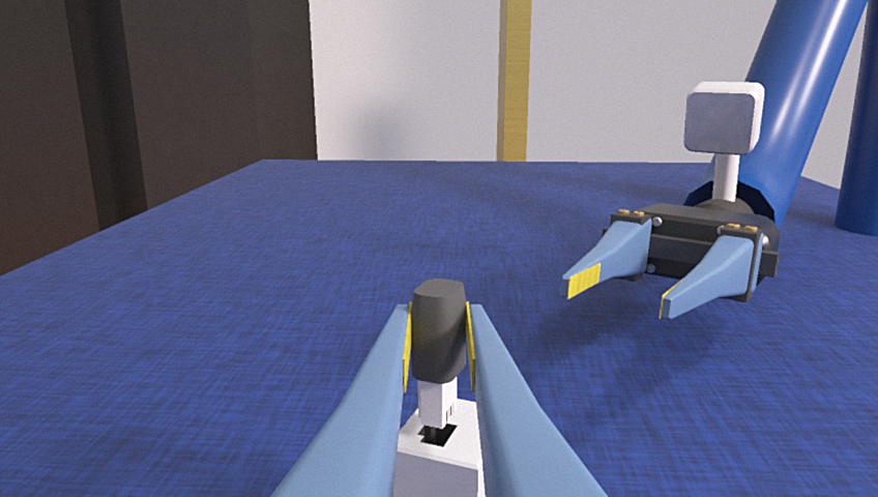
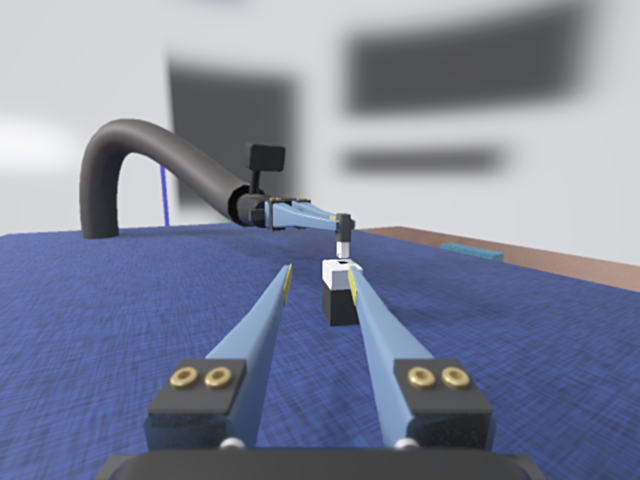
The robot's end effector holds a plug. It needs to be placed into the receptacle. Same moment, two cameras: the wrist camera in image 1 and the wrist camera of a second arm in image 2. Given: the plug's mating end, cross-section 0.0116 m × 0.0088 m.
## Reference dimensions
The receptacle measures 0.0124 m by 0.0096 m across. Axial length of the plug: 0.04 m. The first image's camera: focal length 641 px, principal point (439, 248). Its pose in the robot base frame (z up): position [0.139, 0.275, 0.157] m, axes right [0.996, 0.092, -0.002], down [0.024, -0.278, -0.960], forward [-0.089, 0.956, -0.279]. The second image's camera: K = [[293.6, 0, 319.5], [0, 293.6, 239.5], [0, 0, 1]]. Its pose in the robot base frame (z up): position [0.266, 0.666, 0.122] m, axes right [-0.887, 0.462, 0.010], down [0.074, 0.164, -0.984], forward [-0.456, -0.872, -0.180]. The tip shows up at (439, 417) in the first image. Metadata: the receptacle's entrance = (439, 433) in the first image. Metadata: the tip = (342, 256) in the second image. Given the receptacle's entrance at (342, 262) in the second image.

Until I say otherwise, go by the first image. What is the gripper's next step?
It's lined up and straight, so guide it straight in.
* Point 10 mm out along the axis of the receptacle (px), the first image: (439, 403)
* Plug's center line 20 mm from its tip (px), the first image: (439, 354)
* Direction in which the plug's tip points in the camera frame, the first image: [0.00, 0.96, 0.27]
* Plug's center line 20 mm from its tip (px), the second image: (342, 235)
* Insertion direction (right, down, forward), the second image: [-0.01, 0.98, 0.18]
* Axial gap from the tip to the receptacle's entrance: 5.6 mm
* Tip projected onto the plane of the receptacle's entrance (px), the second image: (342, 262)
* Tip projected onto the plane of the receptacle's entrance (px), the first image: (439, 433)
